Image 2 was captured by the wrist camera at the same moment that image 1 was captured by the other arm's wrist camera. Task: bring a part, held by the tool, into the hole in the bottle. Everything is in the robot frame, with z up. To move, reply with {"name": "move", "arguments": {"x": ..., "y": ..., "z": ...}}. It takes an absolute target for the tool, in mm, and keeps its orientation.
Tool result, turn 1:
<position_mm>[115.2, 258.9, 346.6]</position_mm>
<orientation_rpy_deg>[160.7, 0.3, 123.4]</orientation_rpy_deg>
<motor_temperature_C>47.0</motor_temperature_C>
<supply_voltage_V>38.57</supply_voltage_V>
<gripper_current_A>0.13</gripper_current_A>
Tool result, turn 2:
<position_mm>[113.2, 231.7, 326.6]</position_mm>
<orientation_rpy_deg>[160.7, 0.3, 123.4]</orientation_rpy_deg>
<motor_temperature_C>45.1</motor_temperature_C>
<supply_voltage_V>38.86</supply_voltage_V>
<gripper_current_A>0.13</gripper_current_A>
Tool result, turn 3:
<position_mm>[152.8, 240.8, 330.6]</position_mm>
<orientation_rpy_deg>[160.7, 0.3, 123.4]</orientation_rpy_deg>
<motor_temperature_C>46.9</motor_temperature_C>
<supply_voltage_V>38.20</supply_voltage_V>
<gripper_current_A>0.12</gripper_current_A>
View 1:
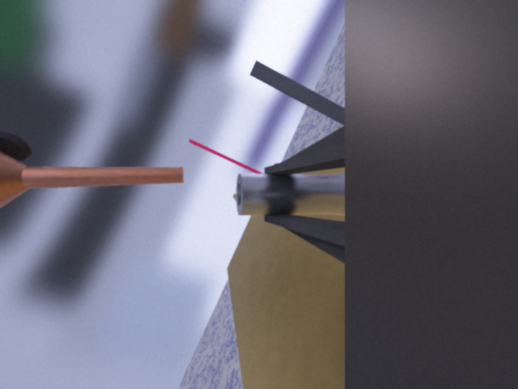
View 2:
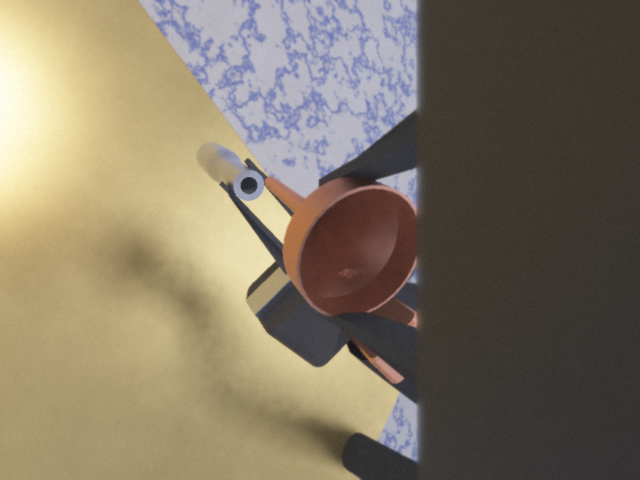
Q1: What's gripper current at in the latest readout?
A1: 0.12 A
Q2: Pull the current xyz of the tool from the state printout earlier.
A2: [152.8, 240.8, 330.6]
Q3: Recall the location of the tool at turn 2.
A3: [113.2, 231.7, 326.6]
